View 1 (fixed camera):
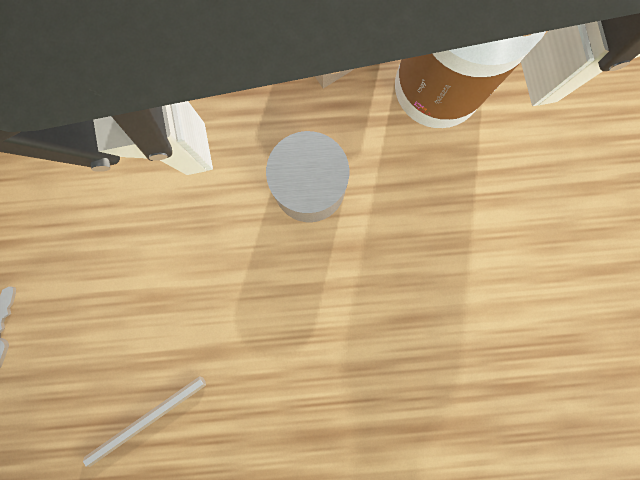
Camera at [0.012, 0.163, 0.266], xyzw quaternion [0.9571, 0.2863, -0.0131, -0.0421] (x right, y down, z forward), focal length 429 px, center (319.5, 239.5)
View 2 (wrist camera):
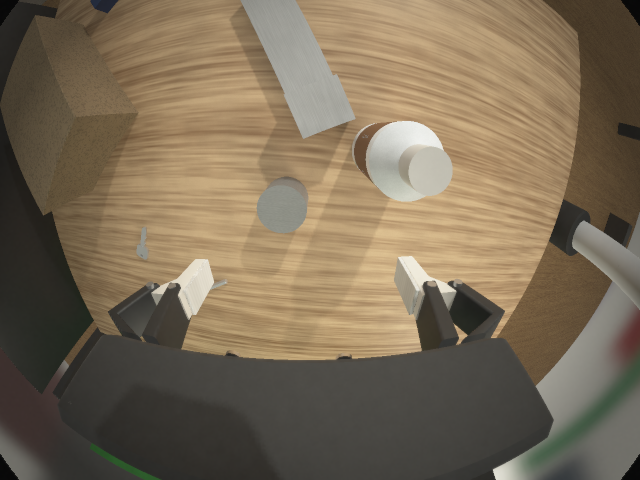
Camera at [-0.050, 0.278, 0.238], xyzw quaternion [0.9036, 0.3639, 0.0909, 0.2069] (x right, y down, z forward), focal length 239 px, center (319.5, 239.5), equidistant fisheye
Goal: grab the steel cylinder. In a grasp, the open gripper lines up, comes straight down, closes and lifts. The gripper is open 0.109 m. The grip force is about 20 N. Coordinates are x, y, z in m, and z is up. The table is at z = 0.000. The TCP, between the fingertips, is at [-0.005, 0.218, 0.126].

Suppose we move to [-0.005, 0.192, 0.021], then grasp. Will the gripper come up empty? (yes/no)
yes

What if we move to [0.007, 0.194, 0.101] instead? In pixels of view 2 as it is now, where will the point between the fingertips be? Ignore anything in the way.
[292, 282]

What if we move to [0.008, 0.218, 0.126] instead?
[317, 284]

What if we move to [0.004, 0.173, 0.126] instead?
[266, 318]

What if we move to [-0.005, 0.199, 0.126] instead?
[280, 290]
